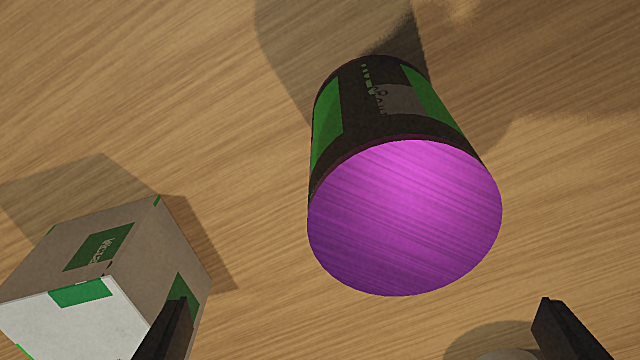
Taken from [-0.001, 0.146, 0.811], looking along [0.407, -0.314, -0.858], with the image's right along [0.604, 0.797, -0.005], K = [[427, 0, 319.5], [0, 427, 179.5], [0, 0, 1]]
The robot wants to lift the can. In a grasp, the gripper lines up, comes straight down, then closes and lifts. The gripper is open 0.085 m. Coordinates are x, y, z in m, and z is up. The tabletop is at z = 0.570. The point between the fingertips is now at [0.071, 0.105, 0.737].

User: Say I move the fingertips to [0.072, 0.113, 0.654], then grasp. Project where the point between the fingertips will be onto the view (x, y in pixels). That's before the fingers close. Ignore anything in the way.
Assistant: [364, 146]

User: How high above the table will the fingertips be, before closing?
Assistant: 0.084 m

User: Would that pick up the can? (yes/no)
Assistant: no

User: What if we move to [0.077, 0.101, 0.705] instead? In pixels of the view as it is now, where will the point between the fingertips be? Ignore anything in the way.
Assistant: [357, 249]
